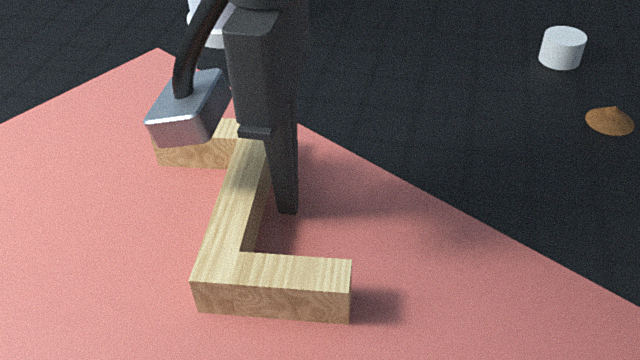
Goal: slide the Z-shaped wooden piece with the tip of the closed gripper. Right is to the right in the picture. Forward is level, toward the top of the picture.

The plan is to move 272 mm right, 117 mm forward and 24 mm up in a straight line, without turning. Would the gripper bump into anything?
No.
